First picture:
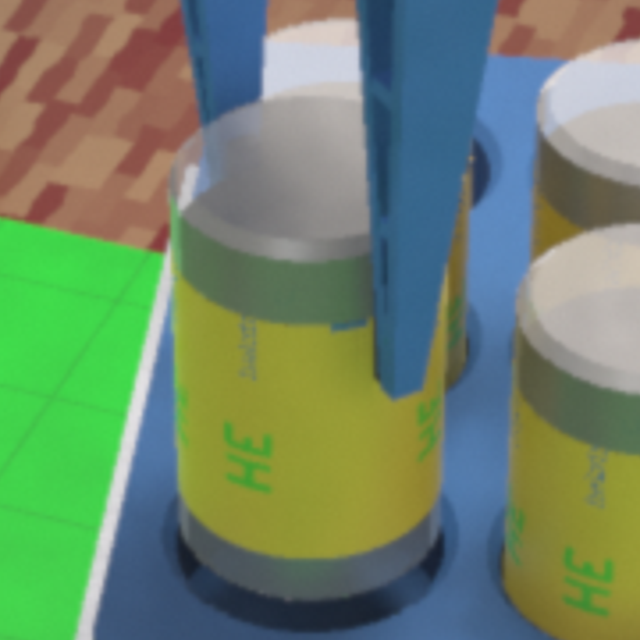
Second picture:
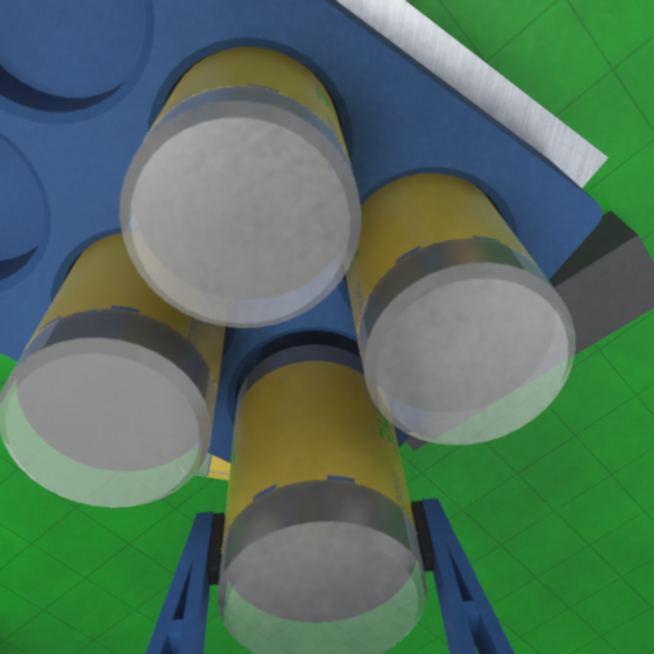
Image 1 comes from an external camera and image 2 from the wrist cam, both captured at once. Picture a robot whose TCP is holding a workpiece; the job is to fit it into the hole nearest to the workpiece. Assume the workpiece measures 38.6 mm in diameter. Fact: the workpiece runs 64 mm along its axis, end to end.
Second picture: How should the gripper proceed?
It's lined up and straight, so slide it straight in.
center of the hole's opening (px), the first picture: (310, 532)
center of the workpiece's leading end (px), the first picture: (310, 522)
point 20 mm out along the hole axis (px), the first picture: (310, 427)
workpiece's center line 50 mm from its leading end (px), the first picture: (309, 248)
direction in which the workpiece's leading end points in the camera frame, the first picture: [0.00, 0.79, 0.61]
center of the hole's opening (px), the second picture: (312, 401)
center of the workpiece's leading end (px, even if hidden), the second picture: (312, 405)
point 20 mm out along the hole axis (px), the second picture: (315, 449)
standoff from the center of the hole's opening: 1.9 mm
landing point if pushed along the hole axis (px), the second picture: (312, 401)
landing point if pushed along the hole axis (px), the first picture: (310, 532)
